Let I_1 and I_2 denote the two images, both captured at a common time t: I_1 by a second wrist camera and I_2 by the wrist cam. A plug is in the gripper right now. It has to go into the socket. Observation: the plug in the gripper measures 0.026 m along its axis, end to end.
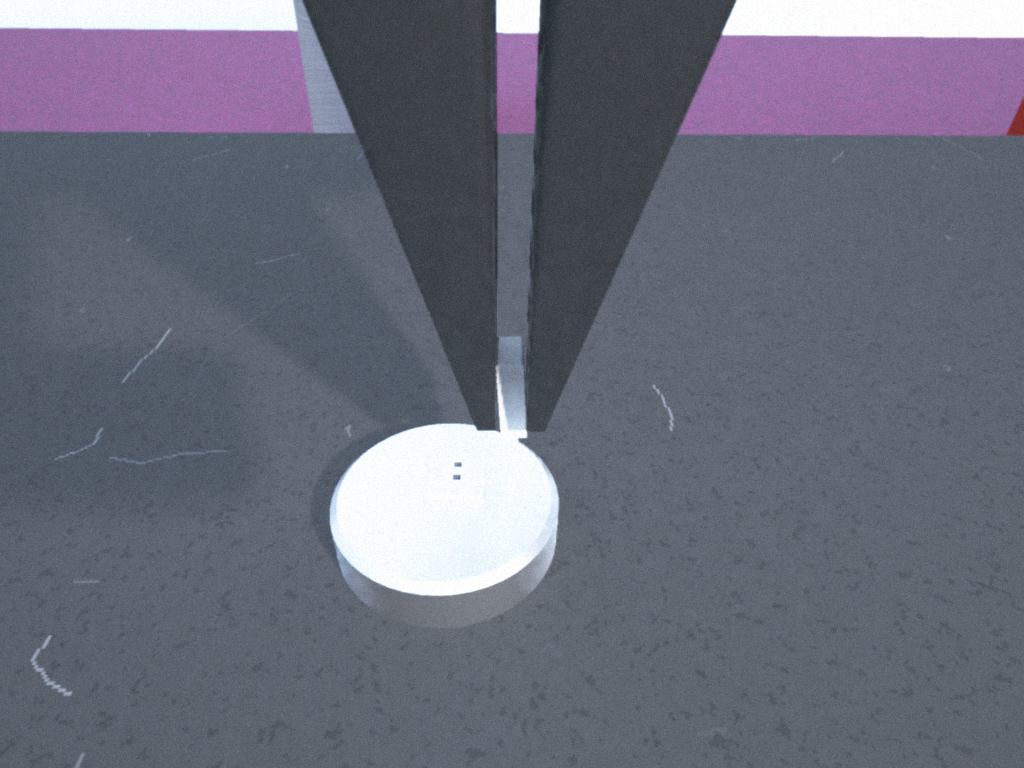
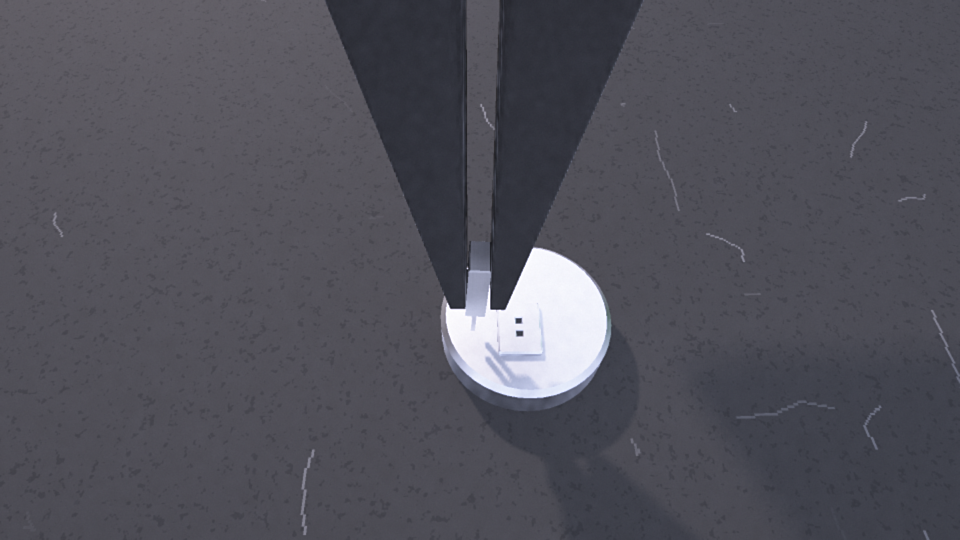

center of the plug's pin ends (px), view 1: x=515, y=456
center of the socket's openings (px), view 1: x=457, y=469
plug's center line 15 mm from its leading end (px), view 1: x=512, y=399
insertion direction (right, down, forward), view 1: [-0.01, 0.80, 0.60]
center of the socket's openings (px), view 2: x=519, y=326
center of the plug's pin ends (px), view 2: x=472, y=322
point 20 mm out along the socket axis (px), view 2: x=526, y=284
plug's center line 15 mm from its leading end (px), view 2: x=476, y=287
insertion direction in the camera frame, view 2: [-0.01, 0.54, 0.84]
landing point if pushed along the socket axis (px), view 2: x=472, y=328
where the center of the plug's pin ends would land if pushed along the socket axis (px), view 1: x=515, y=468

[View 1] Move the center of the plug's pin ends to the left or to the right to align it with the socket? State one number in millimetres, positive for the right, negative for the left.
-11

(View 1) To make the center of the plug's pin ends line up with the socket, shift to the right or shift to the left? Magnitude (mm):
left, 11 mm

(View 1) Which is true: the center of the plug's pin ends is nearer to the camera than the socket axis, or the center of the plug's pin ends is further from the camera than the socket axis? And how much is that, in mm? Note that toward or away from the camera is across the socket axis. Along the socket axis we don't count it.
0 mm

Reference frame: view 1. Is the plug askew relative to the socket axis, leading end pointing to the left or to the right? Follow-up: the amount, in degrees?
right, 3.3 degrees

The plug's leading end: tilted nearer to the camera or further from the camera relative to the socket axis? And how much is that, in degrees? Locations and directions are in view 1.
further, 3.6 degrees

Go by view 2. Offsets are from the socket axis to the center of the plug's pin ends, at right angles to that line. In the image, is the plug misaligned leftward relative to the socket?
Yes
